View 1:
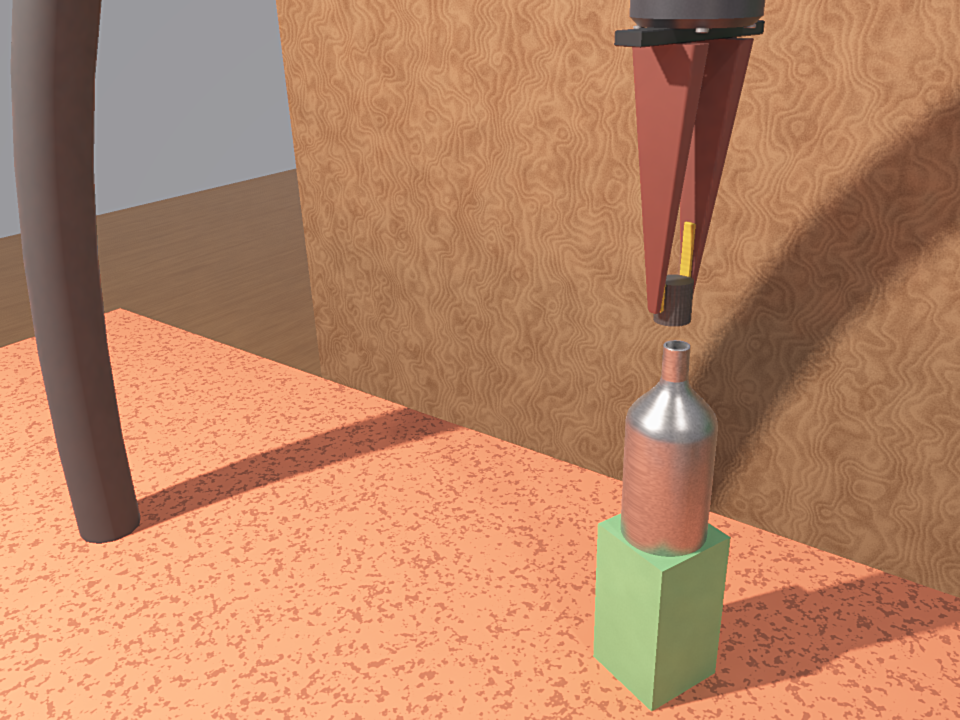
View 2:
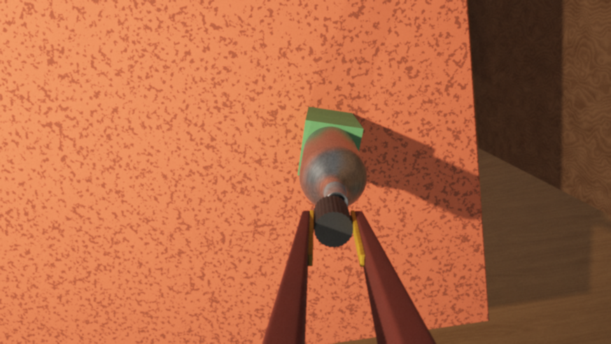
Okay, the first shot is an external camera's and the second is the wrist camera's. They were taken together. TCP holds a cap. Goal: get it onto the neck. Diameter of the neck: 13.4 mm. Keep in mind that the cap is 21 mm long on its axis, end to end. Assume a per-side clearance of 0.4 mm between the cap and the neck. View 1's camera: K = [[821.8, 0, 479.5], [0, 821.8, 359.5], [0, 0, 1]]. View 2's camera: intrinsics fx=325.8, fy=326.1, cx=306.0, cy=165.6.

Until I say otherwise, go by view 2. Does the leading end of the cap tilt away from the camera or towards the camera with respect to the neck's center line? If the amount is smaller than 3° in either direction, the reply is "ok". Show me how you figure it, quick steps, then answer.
If it were straight, the cap would be seen about 25° from end-on
It's seen about 24° from end-on
Its rear end leans 25 - 24 = 1° towards the camera, so its leading end points away from the camera
=> ok
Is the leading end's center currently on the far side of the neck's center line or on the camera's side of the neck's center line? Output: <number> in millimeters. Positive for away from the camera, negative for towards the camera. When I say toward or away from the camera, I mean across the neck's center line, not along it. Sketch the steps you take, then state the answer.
View 2: leading end at (331, 211), neck at (336, 203)
View 1: leading end at (672, 320), neck at (677, 345)
Let g be the gap along the axis, d the offset away from view 2's camera, and s the offset to the right in view 2
s ≈ -3.5 mm
In view 2 it looks 4.0 mm out along the axis: 0.4 g + 0.91 d + 0.02 s = 4.0
In view 1 it looks 12.1 mm out along the axis: 0.92 g - 0.18 d + 0.35 s = 12.1
Solving: g = 14.1 mm, d = -1.7 mm
=> -1.7
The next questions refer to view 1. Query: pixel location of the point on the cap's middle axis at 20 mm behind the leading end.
(674, 281)
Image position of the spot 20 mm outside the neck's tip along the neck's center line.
(679, 307)
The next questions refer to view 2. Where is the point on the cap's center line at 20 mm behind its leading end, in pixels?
(333, 229)
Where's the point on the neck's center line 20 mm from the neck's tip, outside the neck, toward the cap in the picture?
(338, 219)
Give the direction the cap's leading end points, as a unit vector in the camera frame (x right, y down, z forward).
[0.01, -0.27, 0.96]
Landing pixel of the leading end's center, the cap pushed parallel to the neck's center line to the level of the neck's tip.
(330, 200)
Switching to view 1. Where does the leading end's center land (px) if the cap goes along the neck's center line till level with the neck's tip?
(670, 346)
